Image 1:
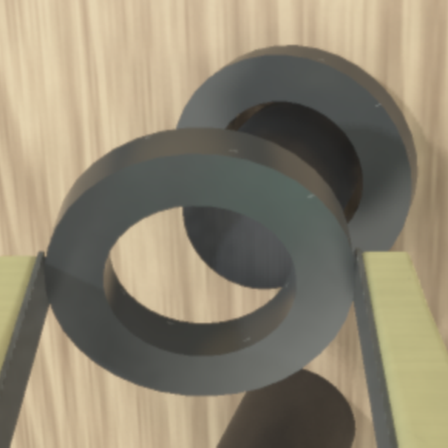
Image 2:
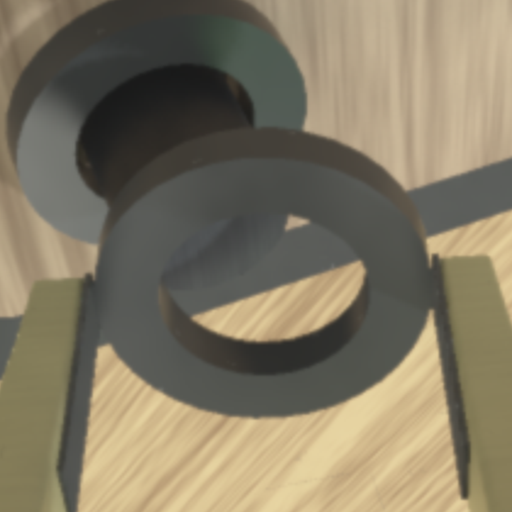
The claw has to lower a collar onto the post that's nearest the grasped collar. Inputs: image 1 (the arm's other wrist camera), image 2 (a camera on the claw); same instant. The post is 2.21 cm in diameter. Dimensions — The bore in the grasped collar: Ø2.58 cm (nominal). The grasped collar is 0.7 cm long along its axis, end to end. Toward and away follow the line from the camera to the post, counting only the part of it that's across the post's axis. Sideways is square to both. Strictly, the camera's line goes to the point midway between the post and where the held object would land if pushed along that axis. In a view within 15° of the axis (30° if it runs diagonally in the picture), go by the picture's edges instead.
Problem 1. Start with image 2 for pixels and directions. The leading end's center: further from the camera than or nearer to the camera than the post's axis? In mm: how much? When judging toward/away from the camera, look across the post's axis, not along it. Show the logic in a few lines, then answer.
Image 2: leading end at (264, 264), post at (210, 230)
Image 1: leading end at (202, 253), post at (251, 222)
Let g be the gap along the axis, d the offset away from image 2's camera, and s the offset to the right in image 2
s ≈ 4.3 mm
In image 2 it looks 6.7 mm out along the axis: 0.75 g + 0.66 d - 0.01 s = 6.7
In image 1 it looks 7.5 mm out along the axis: 0.53 g - 0.59 d + 0.61 s = 7.5
Solving: g = 9.1 mm, d = -0.1 mm
So: 0.1 mm nearer
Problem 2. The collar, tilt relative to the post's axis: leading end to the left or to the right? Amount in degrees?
16° right
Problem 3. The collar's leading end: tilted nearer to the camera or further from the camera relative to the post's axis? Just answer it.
further
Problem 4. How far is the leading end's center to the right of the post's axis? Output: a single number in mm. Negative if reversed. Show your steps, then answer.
Leading end at (264, 264), post at (210, 230)
Gap along the axis ≈ 9.1 mm
Pushed straight on, it lands at (239, 215)
Its miss has a component of 33.4 px to the right
Scale that way ≈ 7.72 px/mm
Offset = 33.4 / 7.72 = 4.3 mm
So: +4.3
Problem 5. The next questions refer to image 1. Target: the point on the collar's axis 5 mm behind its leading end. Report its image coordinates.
(200, 276)
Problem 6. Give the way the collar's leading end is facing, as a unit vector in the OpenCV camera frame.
[0.00, -0.46, 0.89]
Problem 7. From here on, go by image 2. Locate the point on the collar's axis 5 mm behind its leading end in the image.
(264, 289)
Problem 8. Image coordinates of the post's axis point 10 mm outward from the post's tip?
(235, 285)
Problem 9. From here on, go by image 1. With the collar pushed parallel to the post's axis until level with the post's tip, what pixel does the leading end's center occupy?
(224, 225)
